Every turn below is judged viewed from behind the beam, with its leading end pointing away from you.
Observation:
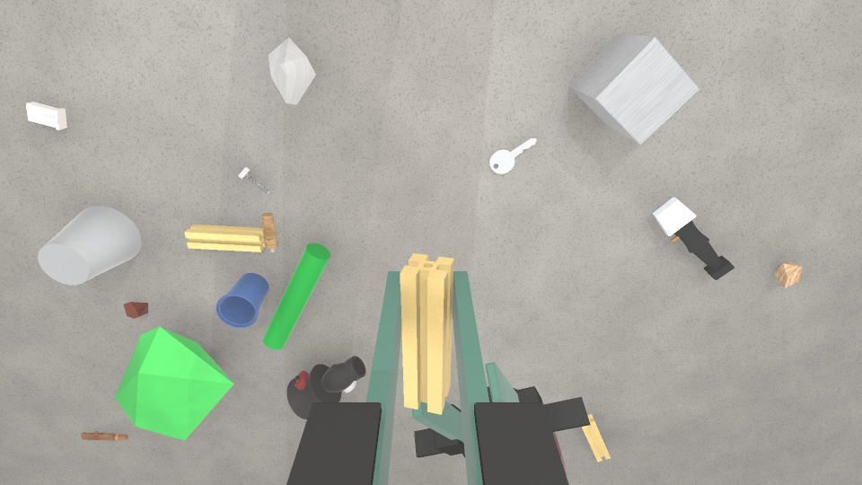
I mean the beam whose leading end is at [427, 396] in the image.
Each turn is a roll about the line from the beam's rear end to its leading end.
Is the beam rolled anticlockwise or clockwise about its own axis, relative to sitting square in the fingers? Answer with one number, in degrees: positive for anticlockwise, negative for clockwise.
-15.5
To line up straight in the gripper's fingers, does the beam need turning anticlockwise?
yes
